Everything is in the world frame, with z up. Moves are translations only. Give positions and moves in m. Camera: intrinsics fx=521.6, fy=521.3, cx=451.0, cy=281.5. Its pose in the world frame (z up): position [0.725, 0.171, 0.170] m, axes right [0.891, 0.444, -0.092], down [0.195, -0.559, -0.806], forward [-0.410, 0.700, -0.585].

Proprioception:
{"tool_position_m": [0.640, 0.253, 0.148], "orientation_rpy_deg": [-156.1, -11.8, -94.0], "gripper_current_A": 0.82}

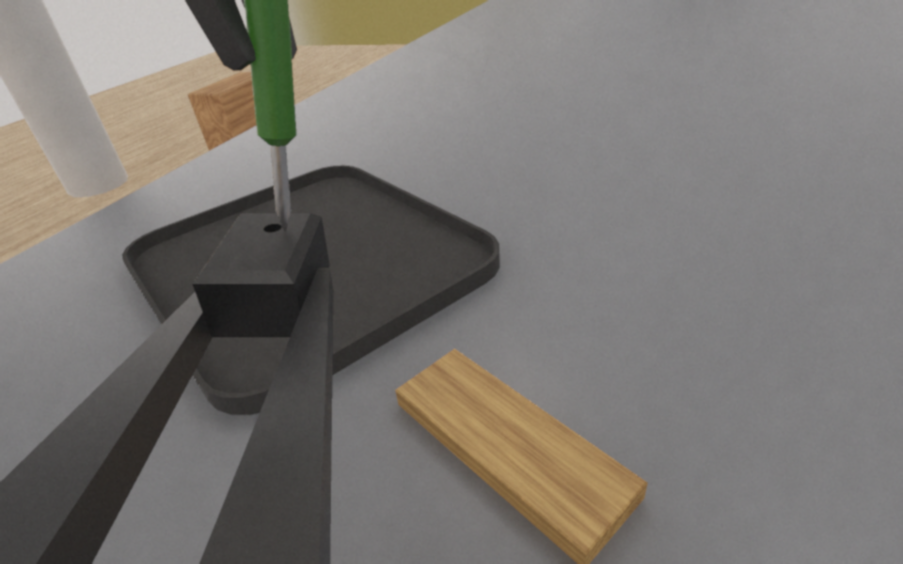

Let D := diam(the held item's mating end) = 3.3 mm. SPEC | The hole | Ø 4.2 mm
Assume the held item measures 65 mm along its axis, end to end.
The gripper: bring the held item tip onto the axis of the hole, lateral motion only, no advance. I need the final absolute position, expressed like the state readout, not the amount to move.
[0.636, 0.253, 0.148]

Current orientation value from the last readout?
[-156.1, -11.8, -94.0]
